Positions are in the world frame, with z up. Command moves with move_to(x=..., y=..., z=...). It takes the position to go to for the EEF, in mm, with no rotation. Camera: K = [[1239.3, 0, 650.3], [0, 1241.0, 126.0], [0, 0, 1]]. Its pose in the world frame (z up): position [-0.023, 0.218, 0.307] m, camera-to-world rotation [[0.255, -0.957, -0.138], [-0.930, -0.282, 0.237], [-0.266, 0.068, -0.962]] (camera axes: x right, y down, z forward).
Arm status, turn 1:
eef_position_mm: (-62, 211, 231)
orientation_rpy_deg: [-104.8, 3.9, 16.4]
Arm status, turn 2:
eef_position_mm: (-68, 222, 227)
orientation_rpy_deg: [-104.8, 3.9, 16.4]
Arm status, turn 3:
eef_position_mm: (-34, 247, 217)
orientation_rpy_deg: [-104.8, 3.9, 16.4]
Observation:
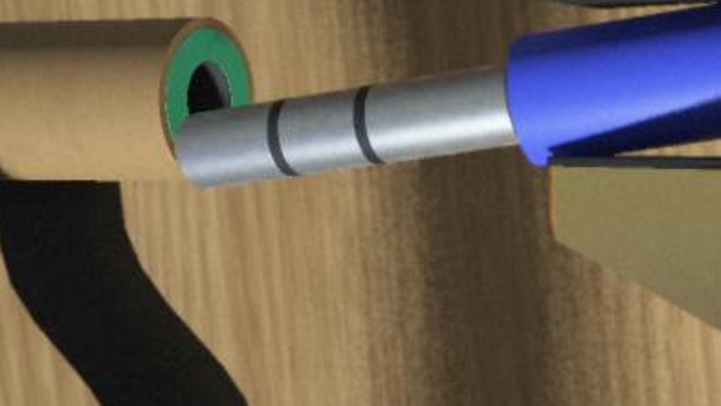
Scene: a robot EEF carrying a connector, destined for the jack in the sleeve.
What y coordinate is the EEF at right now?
247
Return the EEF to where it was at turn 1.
move_to(x=-62, y=211, z=231)
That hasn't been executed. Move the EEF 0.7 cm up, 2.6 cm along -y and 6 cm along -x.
move_to(x=-94, y=221, z=224)
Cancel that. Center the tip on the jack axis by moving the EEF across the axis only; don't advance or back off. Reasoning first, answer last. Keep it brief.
Now at (-34, 247, 217)
Move by (4, 1, -8)
x: -34 + 4 = -30
y: 247 + 1 = 248
z: 217 - 8 = 209
=> move_to(x=-30, y=248, z=209)
